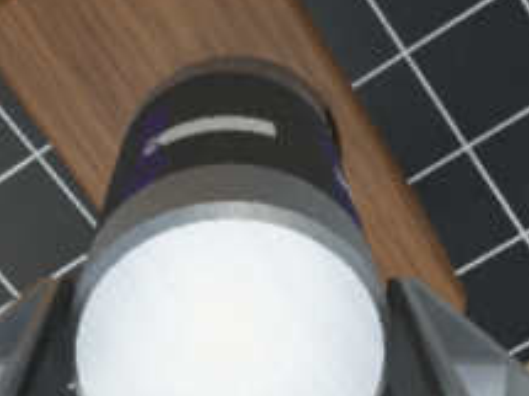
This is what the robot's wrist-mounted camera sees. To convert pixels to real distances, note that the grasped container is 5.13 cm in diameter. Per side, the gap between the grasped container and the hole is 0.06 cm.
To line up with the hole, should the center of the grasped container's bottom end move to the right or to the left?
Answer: right
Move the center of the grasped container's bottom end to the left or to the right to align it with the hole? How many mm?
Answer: 2 mm right
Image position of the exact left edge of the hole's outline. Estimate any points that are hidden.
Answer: (127, 157)
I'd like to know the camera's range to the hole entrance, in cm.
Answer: 20.2 cm
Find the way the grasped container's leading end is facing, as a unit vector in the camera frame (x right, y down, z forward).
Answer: [-0.01, -0.29, 0.96]
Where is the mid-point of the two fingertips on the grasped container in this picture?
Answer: (229, 318)
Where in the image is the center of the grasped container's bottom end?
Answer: (227, 157)
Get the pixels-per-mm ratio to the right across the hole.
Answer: 4.1
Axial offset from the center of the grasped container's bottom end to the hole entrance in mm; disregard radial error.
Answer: 0 mm
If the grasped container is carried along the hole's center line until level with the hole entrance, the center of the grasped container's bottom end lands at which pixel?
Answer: (227, 156)
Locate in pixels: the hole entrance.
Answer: (234, 157)
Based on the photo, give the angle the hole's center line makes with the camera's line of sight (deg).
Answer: 24
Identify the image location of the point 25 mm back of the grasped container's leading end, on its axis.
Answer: (228, 203)
